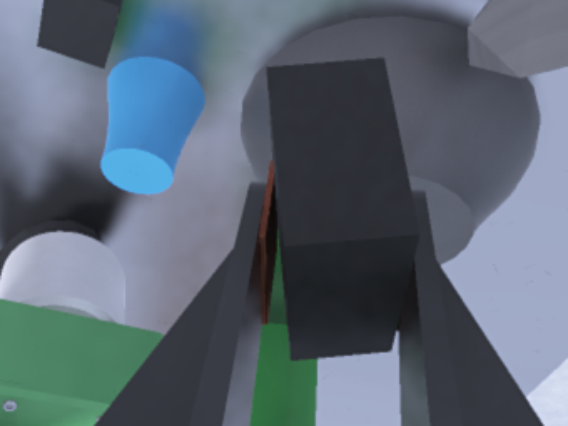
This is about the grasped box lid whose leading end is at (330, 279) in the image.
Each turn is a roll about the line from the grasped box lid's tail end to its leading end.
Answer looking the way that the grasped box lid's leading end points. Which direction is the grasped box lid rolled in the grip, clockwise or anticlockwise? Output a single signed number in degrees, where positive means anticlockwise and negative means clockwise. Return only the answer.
+9
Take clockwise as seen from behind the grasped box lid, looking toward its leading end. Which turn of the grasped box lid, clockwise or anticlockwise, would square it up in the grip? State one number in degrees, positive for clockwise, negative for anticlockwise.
+9
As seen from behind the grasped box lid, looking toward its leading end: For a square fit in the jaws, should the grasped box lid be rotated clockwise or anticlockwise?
clockwise
